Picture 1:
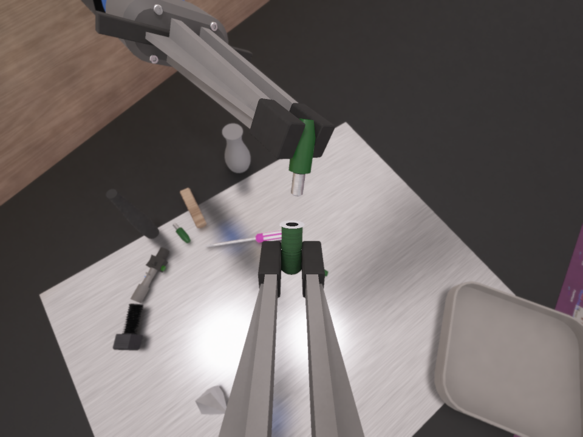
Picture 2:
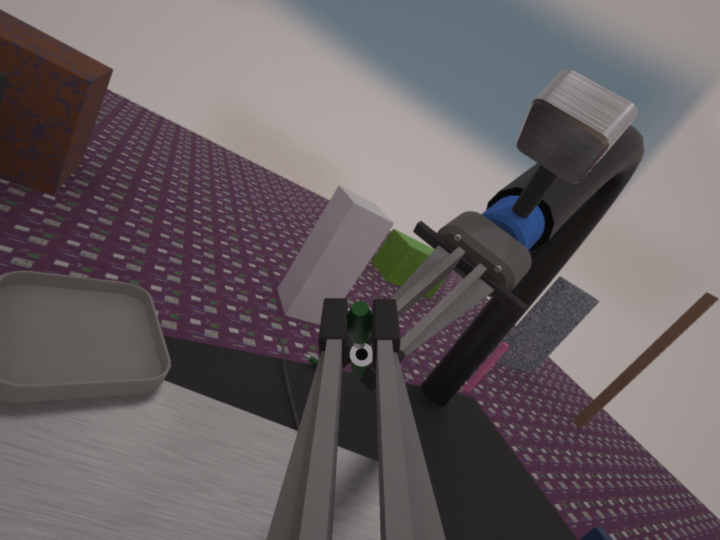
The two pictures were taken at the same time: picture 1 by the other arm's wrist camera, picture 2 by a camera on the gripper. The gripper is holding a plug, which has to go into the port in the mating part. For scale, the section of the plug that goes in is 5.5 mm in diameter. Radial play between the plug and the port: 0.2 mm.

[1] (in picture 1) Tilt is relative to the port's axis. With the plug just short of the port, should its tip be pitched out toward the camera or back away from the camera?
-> Out toward the camera

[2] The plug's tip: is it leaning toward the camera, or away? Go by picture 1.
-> away

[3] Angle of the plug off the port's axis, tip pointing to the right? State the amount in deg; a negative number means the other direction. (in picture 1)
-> -6

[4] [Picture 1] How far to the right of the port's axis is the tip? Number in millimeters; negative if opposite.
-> 2
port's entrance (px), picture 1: (292, 224)
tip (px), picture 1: (296, 195)
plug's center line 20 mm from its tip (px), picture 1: (302, 150)
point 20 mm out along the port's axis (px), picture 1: (292, 181)
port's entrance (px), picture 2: (361, 354)
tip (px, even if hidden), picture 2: (359, 343)
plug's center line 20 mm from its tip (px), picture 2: (359, 323)
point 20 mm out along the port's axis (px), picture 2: (363, 341)
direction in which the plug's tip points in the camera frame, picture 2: [-0.01, 0.57, 0.82]
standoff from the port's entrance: 14 mm
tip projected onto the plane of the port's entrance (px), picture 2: (358, 352)
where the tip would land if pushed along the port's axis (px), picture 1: (295, 224)

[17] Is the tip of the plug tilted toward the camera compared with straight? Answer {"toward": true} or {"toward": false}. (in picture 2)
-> {"toward": true}

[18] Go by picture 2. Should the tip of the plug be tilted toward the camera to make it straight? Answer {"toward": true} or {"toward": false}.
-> {"toward": false}
